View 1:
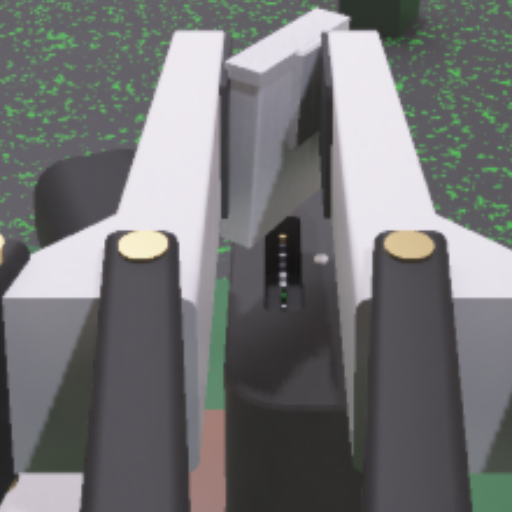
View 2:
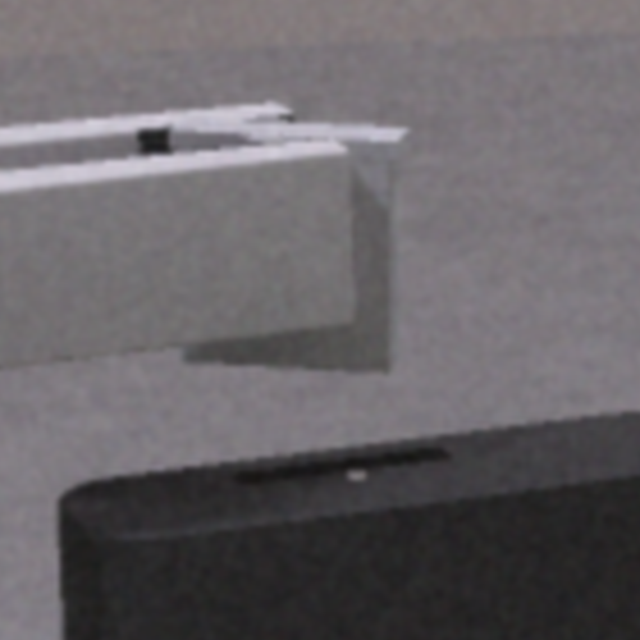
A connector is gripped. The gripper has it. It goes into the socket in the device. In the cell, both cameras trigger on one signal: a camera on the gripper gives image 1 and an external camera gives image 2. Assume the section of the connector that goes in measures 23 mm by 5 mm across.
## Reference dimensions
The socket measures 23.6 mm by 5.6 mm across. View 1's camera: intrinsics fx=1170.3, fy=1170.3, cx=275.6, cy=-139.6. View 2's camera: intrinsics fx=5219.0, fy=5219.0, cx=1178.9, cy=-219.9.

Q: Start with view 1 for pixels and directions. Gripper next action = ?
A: Swing the connector's top 4 degrees left, pivoting on its leading end. Twist it 31 degrees counterclockwise, as seen from its top. Move the connector 0.8 mm right and 5.0 mm to the far side. Then slide it straight in.

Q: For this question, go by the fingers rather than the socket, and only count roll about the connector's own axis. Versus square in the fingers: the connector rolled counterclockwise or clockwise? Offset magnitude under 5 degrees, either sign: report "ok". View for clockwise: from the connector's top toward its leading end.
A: Clockwise
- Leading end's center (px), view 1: [277, 207]
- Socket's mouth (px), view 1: [283, 260]
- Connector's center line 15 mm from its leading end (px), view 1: [285, 110]
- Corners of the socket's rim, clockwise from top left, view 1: [265, 216], [300, 216], [304, 310], [263, 310]
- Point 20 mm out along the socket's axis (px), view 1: [283, 138]
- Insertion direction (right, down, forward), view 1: [0.00, 0.97, 0.26]
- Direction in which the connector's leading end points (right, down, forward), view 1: [-0.07, 0.97, 0.24]
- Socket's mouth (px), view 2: [342, 465]
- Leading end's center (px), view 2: [290, 361]
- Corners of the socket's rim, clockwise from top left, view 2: [227, 473], [439, 446], [455, 458], [241, 485]
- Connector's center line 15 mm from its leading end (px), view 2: [290, 227]
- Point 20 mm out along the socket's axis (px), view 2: [335, 284]
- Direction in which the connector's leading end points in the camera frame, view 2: [-0.03, 0.98, 0.19]
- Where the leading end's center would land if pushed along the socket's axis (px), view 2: [294, 469]
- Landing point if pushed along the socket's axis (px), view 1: [277, 280]

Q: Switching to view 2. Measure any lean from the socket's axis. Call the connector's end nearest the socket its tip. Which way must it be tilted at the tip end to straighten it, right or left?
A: right

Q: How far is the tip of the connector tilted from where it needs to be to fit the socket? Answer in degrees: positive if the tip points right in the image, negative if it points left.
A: -2°
